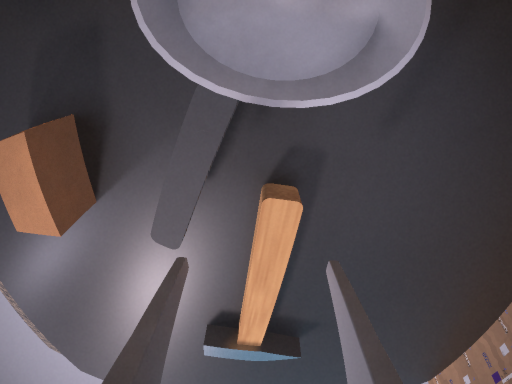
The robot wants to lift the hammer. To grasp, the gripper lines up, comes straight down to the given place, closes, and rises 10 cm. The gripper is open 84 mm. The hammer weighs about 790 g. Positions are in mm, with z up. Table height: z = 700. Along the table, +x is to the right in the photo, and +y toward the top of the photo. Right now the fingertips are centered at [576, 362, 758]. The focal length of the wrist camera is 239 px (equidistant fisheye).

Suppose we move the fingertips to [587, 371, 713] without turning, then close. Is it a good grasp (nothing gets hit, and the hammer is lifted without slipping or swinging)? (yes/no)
no

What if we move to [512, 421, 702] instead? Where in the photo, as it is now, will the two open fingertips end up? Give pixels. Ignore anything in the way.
[119, 144] and [225, 141]

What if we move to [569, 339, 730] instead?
[192, 258] and [304, 261]

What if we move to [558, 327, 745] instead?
[176, 282] and [289, 288]

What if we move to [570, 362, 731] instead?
[189, 235] and [310, 239]

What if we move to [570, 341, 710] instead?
[199, 241] and [303, 243]

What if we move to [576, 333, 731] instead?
[202, 266] and [313, 268]

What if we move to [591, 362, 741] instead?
[215, 246] and [342, 247]
